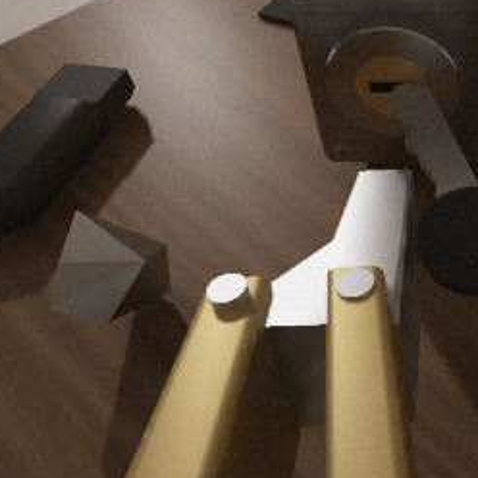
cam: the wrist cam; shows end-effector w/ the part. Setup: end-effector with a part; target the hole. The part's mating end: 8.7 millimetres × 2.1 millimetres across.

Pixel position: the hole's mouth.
(392, 87)

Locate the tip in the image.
(402, 88)

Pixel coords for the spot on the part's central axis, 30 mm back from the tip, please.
(461, 209)

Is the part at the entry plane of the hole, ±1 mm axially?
Yes

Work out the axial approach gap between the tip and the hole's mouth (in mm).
0.8 mm

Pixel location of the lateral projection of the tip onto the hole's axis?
(392, 89)

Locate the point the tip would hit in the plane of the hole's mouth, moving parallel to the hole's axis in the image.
(403, 85)

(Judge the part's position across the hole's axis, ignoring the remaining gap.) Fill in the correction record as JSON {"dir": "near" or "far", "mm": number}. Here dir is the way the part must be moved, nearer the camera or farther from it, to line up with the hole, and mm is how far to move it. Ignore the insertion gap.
{"dir": "far", "mm": 0.9}

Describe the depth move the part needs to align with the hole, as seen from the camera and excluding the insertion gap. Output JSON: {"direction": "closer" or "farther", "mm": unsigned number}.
{"direction": "farther", "mm": 0.9}

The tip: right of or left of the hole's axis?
Right

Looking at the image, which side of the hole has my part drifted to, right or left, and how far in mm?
Right, 1.9 mm

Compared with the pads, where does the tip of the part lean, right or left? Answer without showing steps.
Left

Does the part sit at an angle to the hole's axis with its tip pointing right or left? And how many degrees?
Left, 26°

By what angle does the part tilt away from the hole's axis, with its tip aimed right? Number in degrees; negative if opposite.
-26
